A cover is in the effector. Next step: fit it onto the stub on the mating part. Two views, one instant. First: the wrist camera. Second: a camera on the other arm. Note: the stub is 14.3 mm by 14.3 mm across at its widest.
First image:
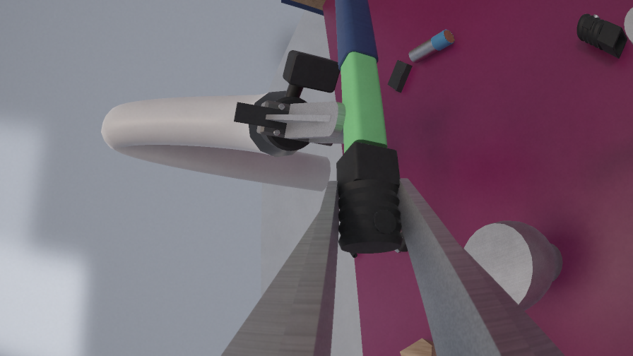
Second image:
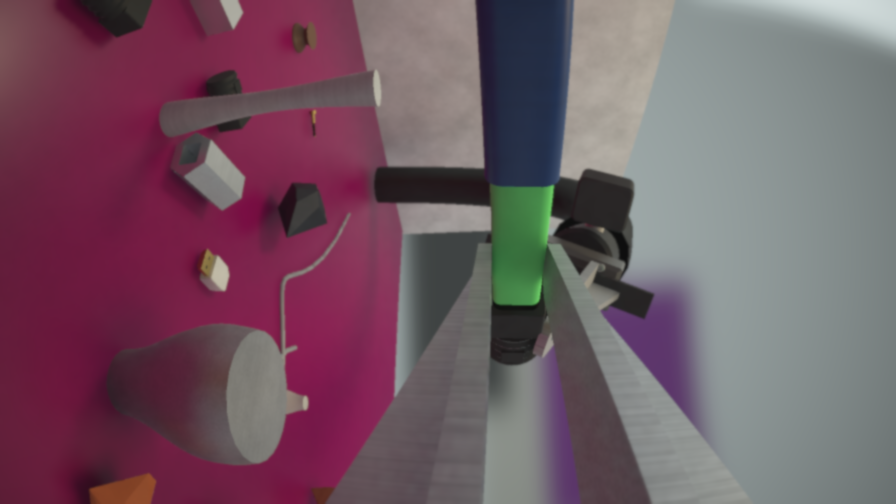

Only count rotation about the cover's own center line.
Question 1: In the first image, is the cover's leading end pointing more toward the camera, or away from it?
away
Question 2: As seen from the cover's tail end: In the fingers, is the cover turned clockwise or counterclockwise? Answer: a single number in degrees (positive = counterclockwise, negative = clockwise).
-24.8
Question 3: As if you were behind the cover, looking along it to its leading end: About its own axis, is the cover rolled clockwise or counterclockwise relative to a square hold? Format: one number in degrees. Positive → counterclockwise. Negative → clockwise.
-24.8
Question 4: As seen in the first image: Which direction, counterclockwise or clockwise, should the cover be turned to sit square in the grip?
counterclockwise
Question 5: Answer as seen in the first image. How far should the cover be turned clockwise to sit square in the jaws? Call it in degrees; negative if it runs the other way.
-24.8
